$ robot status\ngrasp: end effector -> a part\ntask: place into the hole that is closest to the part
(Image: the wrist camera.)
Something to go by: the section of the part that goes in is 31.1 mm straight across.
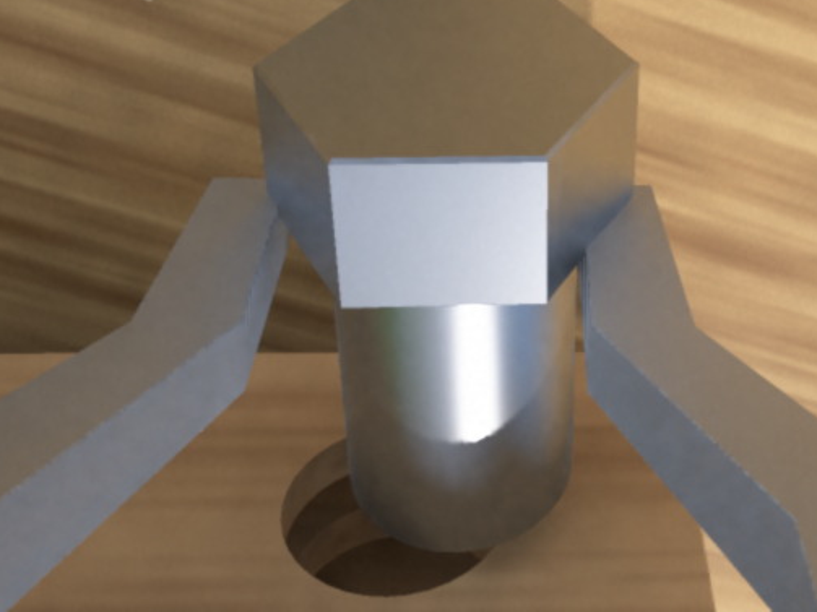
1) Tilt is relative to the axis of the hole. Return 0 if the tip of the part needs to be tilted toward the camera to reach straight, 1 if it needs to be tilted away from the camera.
0

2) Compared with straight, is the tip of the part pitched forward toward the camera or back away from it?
The tip is pitched back away from the camera.

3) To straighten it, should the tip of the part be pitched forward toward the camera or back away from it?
The tip should be pitched forward toward the camera.

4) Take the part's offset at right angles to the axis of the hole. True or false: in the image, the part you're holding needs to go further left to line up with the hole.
True

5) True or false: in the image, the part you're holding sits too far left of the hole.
False

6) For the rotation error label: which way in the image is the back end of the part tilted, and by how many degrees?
Left, 2°

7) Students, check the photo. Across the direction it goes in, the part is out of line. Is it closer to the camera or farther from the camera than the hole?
Farther
